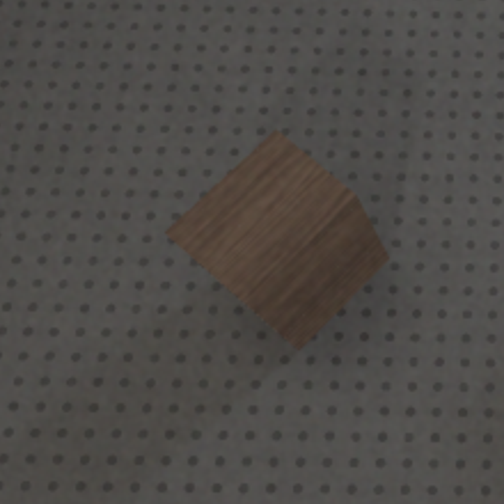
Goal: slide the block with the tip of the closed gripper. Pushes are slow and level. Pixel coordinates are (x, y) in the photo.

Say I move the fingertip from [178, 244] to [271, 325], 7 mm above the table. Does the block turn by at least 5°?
Yes.
